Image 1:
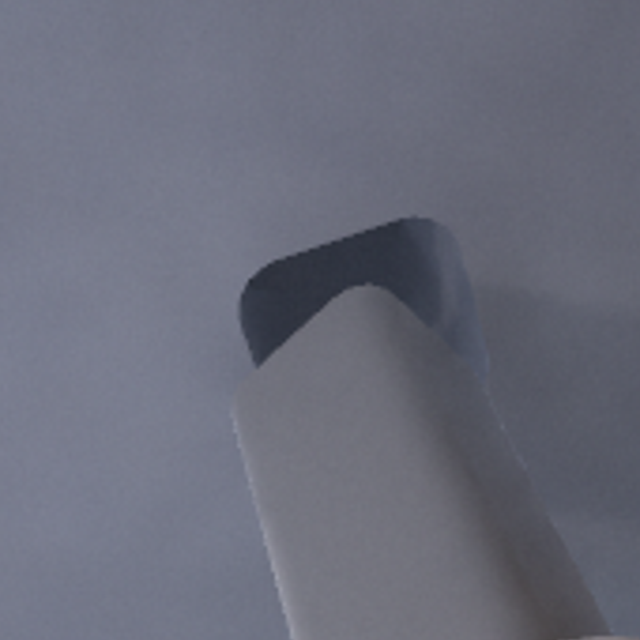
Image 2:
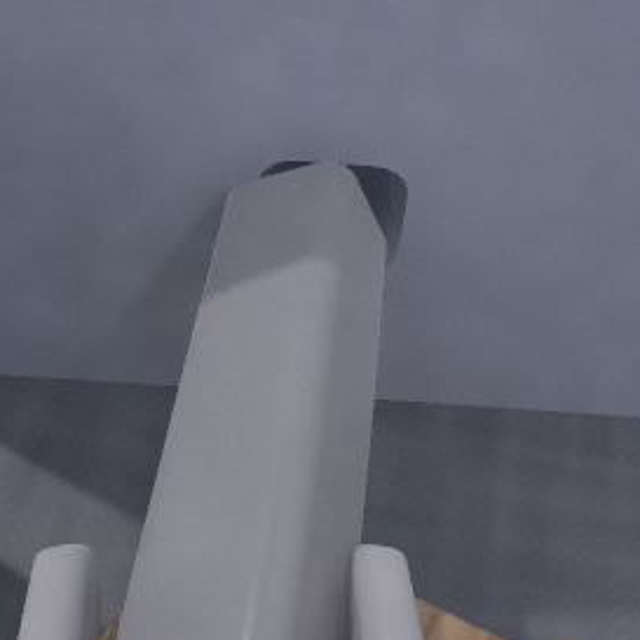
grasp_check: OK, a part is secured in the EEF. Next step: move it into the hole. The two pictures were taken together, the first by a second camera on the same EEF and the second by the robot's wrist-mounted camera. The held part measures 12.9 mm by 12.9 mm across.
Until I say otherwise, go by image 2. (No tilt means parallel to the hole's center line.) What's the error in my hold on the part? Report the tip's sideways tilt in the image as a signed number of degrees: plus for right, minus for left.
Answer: 5°

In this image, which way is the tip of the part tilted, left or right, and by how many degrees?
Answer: Right, 5 degrees

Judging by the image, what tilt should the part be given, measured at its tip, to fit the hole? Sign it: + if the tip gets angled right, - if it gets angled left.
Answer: -5°

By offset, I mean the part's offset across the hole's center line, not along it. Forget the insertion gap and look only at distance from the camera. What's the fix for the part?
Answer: Move it away from the camera.

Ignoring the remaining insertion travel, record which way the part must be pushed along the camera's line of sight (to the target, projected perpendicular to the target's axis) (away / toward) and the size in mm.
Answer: Away, 2 mm

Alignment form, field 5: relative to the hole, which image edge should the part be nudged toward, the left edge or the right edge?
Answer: Right edge

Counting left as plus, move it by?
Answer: -2 mm

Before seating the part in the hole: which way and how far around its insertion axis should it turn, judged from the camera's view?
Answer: clockwise 27°

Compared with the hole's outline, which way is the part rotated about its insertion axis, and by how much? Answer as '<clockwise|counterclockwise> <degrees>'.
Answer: counterclockwise 27
